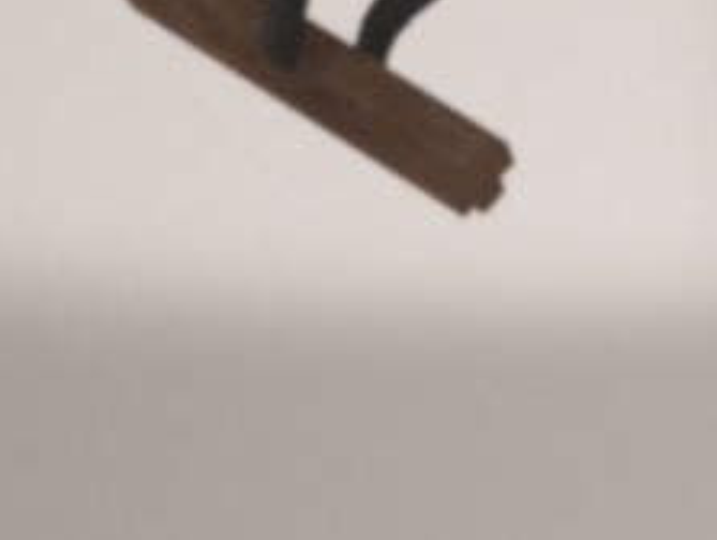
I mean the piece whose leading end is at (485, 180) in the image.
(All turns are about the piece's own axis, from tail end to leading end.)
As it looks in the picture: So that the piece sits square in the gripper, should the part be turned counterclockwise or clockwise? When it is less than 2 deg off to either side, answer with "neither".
counterclockwise
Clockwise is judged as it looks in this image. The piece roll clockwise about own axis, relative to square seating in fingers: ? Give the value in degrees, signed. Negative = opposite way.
16
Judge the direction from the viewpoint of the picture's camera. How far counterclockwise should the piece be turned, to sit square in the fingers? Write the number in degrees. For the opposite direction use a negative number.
16
